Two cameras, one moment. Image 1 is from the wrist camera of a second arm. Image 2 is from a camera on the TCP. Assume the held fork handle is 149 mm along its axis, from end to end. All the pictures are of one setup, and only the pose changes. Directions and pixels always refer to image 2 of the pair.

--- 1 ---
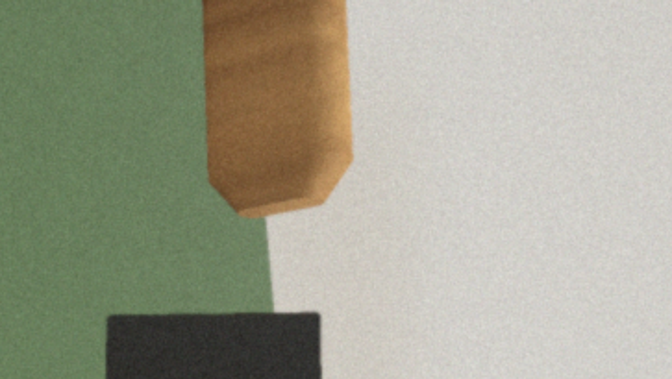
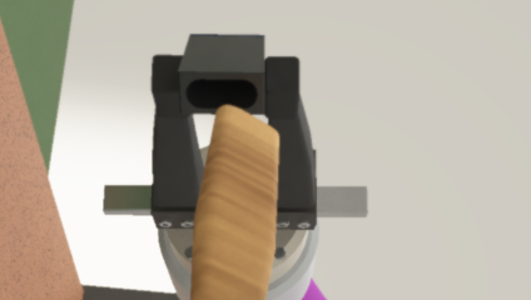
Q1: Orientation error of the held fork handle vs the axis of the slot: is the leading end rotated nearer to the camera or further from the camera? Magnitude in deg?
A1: nearer, 3 degrees
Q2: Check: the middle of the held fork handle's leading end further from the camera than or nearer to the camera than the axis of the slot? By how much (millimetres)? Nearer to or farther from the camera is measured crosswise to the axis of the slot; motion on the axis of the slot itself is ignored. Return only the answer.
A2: further, 2.2 mm
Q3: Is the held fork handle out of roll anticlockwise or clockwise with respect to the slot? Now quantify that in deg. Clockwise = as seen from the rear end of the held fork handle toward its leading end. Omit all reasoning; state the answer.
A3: clockwise, 29 degrees
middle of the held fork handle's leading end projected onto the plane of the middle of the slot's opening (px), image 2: (249, 105)
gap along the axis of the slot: 11.8 mm

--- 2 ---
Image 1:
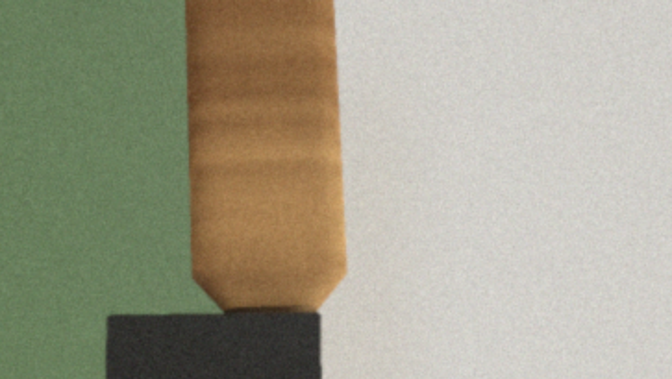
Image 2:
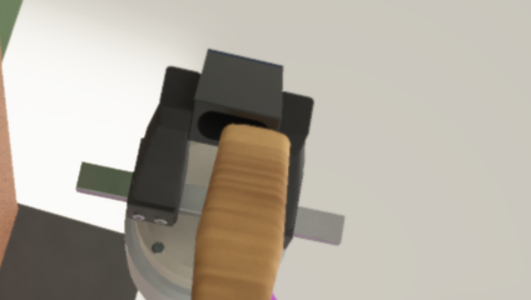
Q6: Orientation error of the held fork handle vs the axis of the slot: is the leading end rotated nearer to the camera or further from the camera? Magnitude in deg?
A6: further, 2 degrees
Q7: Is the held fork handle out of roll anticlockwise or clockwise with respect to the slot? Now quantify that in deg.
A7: anticlockwise, 2 degrees
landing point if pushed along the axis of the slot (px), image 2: (256, 131)
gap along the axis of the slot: 1.7 mm
